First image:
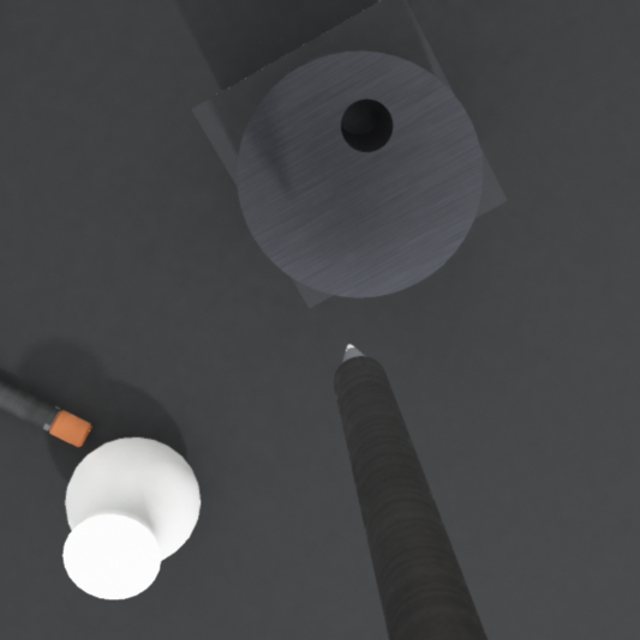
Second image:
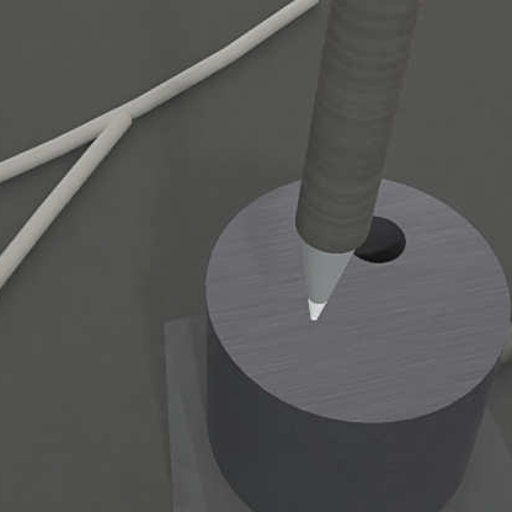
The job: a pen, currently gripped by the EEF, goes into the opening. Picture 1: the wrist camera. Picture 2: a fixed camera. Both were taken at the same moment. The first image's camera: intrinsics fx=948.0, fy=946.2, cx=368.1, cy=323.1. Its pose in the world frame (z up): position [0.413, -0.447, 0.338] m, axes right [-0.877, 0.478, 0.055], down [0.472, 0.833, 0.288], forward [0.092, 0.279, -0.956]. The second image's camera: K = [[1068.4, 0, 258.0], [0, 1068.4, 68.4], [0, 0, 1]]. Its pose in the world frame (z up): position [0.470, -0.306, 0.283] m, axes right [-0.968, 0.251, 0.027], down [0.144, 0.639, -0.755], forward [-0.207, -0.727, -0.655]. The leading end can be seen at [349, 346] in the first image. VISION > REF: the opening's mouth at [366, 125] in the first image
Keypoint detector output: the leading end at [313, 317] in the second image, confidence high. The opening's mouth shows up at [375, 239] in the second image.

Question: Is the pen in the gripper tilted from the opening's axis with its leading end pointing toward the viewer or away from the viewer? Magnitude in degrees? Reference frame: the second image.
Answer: 0 deg
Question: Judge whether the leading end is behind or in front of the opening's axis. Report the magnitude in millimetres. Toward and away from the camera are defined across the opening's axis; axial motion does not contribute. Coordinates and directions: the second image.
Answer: 40.6 mm in front
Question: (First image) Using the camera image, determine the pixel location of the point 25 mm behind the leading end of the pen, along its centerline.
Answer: [362, 390]
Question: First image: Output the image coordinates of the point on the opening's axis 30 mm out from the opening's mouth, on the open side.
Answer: [375, 140]
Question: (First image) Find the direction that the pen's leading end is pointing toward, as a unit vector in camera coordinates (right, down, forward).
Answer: [-0.11, -0.29, 0.95]
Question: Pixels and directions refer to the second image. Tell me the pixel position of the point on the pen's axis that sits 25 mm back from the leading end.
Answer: [336, 200]
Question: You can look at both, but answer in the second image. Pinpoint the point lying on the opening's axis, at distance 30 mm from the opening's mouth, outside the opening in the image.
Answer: [393, 123]
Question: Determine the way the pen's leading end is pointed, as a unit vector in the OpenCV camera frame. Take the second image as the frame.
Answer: [-0.08, 0.74, 0.66]
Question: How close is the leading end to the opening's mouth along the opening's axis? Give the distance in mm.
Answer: 28.6 mm
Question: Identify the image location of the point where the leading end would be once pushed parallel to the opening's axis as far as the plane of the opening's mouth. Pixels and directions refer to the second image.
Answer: [302, 425]
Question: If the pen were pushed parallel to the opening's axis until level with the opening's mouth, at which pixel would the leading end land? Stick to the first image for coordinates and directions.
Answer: [345, 307]
